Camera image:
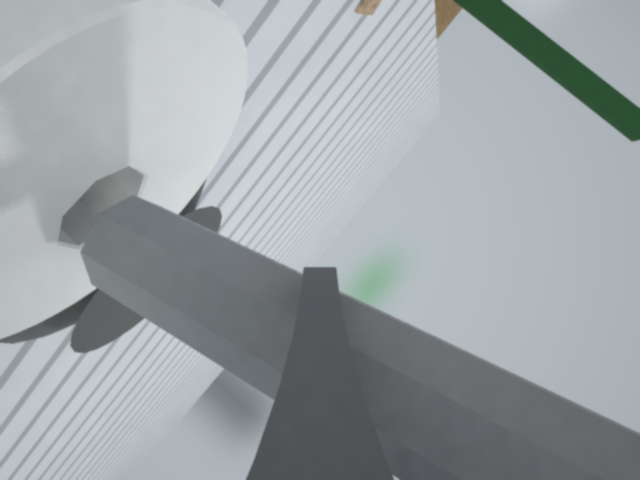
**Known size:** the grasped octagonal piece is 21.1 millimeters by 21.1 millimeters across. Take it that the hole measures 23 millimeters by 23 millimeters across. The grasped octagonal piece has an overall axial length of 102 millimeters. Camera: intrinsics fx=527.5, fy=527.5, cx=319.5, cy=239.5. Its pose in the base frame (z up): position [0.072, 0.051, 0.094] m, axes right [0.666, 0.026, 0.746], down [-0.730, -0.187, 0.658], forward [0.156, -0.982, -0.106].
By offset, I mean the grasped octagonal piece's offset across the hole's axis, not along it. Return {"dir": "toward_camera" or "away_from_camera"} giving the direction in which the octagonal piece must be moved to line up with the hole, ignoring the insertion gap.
{"dir": "away_from_camera"}
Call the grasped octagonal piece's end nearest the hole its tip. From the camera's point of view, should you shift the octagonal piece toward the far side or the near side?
The far side
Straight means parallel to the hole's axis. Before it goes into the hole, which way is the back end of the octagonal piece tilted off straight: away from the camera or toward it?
The back end is tilted 26° toward the camera.
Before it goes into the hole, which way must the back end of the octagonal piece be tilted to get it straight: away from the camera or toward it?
The back end must be tilted 26° away from the camera.
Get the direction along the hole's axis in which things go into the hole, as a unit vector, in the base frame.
[0.00, 0.00, -1.00]
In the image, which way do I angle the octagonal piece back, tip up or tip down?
Tip up
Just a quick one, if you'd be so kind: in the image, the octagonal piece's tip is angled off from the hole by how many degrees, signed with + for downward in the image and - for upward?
+10°
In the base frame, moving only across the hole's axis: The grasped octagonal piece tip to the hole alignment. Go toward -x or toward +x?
+x
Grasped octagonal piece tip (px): [127, 243]
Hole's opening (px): [104, 208]
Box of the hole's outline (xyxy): [60, 168, 144, 246]
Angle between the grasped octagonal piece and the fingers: 55°
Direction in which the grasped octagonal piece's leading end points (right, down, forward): [-0.81, -0.35, 0.46]
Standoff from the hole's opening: 11.6 mm
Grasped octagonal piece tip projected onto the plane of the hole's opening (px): [90, 209]
